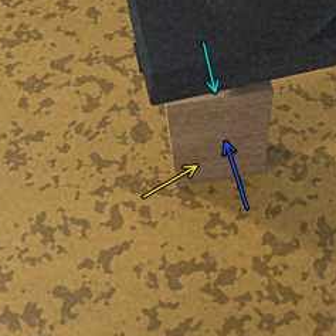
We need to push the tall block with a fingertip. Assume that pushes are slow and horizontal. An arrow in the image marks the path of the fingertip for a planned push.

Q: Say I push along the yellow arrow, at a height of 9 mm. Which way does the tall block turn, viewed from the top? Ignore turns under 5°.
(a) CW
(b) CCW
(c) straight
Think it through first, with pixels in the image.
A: The push goes from [143, 196] to [196, 166].
In the image, it goes mostly right.
The center of mass is at [216, 123]. Projected to the push's height, it's at [216, 154].
The push's line passes through the center of mass.
Pushing right, through the center of mass, slides it with almost no turn.
Answer: c
